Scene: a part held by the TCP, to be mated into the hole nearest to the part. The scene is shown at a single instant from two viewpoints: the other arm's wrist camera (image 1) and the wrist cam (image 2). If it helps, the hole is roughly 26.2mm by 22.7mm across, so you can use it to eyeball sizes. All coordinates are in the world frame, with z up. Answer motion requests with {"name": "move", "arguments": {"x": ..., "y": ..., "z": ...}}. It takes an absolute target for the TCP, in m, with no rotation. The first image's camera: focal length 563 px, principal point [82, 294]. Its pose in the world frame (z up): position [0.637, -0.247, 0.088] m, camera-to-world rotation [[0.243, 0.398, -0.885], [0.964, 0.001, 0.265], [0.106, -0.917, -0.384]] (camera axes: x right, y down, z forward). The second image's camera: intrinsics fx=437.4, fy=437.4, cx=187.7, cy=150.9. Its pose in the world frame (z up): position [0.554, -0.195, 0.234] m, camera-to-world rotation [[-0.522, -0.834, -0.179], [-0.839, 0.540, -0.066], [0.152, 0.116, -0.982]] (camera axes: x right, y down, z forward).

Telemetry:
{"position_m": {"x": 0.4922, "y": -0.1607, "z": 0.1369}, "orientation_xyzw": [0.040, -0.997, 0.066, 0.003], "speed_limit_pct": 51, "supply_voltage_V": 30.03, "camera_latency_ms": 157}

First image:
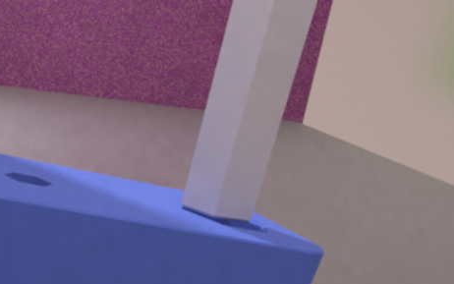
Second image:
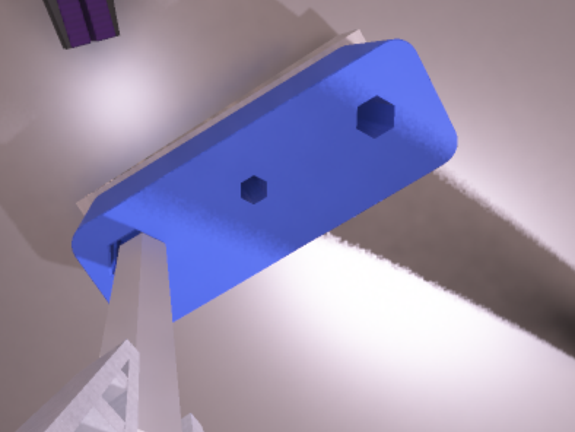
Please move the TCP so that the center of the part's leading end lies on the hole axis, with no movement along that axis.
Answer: {"name": "move", "arguments": {"x": 0.4921, "y": -0.1574, "z": 0.1365}}
